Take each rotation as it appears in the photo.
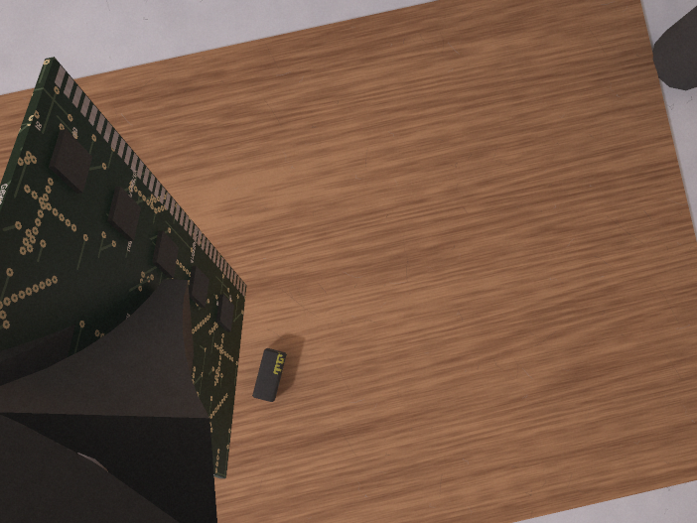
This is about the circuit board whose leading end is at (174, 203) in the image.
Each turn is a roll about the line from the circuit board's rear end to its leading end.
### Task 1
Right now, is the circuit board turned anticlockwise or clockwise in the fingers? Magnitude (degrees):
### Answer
15° anticlockwise
